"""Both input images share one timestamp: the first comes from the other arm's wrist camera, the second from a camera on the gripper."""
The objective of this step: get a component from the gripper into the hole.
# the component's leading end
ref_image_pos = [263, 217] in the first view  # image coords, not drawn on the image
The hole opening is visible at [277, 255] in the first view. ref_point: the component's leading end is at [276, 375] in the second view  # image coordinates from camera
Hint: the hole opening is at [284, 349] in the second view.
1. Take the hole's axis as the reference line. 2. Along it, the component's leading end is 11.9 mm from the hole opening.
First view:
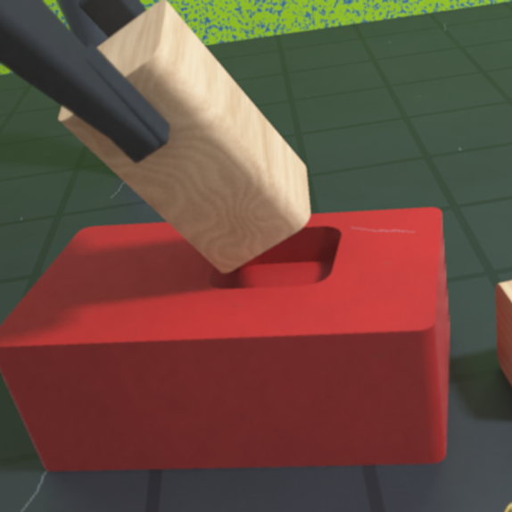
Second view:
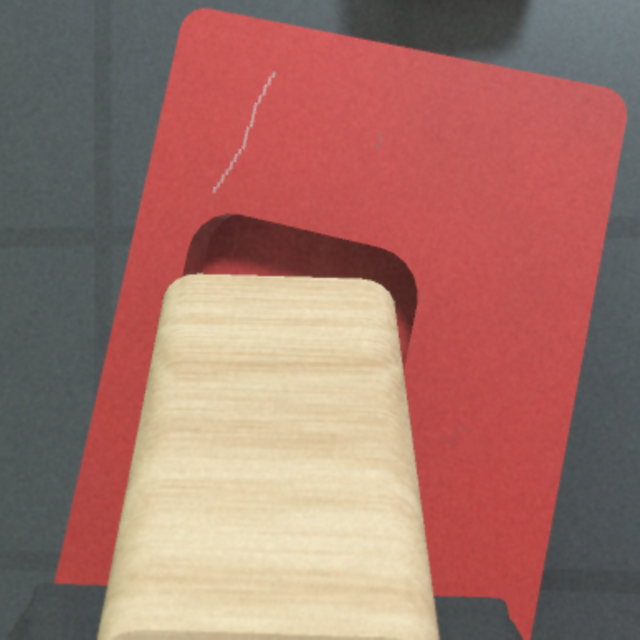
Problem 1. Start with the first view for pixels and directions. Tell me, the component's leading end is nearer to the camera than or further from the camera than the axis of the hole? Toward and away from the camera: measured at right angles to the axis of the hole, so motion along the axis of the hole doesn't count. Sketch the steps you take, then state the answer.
The first view: tip at [263, 217], hole at [277, 255]
The second view: tip at [276, 375], hole at [284, 349]
Let g be the gap along the axis, d the offset away from the first view's camera, and s the offset to the right in the first view
s ≈ -1.5 mm
In the first view it looks 10.0 mm out along the axis: 0.89 g + 0.46 d = 10.0
In the second view it looks 2.5 mm out along the axis: 0.23 g + 0.83 d - 0.51 s = 2.5
Solving: g = 11.9 mm, d = -1.2 mm
=> Nearer
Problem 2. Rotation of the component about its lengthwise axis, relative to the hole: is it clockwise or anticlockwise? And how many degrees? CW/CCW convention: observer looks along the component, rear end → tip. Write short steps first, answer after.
Across its tip, its midline runs from [219, 243] to [308, 189]
Matched to the hole, that would run from [220, 238] to [308, 194]
So it's rolled about 8° anticlockwise
=> Anticlockwise, 8°
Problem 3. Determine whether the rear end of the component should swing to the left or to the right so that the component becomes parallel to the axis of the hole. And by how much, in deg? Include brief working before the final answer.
Tip at [263, 217]
50 mm back along its center line: [114, 59]
If it were straight, that would be at [219, 4]
The difference has a component of 113.8 px to the left
At about 4.83 px/mm, that's 113.8 / 4.83 = 23.6 mm
Its rear end leans asin(23.6 / 50) = 28° that way, so its tip points to the right
=> Right, 28°
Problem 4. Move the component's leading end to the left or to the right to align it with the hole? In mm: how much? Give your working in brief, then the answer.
Tip at [263, 217], hole at [277, 255]
Gap along the axis ≈ 11.9 mm
Pushed straight in, it lands at [271, 259]
Its miss has a component of 5.8 px to the left
Scale that way ≈ 3.93 px/mm
Offset = 5.8 / 3.93 = 1.5 mm
=> Right, 1.5 mm
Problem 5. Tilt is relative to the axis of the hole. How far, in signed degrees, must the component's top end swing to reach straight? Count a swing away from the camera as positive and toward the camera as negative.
+8°
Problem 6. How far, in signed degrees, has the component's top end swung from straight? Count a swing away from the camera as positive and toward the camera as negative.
-8°
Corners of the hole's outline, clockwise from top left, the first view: [232, 231], [344, 224], [328, 284], [202, 290]
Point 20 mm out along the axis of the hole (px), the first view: [262, 183]
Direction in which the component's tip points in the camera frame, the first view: [0.52, 0.56, 0.65]
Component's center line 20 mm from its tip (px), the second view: [273, 494]
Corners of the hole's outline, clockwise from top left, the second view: [198, 204], [426, 258], [377, 504], [146, 438]
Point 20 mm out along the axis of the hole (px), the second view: [251, 373]
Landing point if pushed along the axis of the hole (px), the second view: [294, 360]
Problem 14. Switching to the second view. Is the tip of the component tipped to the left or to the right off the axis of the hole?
Left
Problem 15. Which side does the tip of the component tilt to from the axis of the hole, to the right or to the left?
Left
